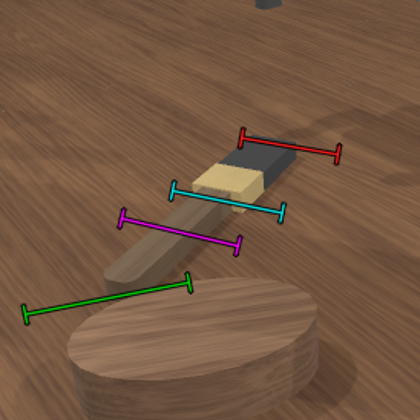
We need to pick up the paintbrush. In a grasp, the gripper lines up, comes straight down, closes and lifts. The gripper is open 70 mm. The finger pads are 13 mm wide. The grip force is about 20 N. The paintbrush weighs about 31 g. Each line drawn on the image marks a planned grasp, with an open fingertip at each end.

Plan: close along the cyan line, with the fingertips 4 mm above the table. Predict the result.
It's held firmly, and lifts cleanly.
